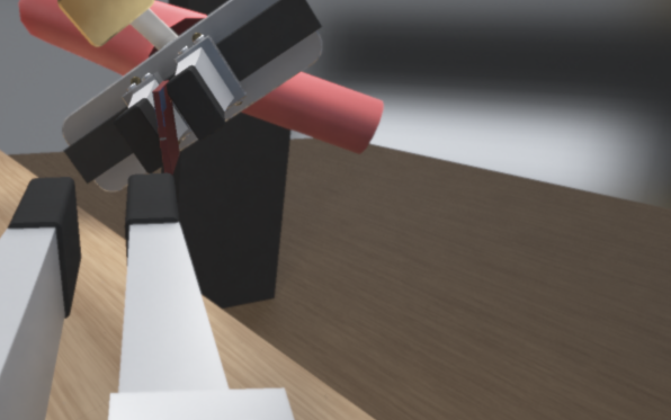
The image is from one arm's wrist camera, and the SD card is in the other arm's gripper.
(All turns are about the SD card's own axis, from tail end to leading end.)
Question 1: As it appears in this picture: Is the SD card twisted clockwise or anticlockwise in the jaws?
clockwise
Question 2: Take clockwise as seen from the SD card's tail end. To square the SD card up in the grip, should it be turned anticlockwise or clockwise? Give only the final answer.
clockwise
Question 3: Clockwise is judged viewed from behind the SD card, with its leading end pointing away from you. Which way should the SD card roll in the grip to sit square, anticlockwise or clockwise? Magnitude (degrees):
clockwise, 26 degrees
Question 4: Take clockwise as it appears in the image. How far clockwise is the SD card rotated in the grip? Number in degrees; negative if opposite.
26
